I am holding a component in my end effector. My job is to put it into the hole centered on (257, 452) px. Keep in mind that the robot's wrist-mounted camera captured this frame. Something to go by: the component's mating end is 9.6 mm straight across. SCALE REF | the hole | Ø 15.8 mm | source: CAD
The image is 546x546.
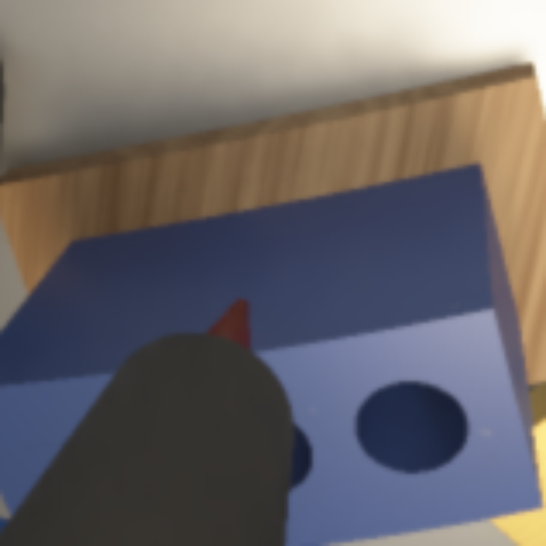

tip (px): (241, 305)
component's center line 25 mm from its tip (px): (225, 349)
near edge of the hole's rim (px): (271, 410)
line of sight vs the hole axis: 36 degrees
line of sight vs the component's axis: 12 degrees
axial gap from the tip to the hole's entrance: 2.3 mm
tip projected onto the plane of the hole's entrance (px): (244, 297)
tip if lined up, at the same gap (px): (255, 461)
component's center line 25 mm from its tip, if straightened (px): (203, 404)

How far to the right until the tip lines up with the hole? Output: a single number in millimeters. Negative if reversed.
8.2

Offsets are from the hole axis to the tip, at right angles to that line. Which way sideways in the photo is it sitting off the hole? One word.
left

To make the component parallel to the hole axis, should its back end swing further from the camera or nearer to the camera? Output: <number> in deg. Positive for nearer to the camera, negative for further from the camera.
-17

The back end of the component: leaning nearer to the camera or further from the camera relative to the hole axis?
nearer

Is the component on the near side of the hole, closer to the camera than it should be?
Yes

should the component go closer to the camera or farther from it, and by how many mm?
farther from the camera, 23.9 mm

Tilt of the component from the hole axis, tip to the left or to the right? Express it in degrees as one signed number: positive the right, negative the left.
-1
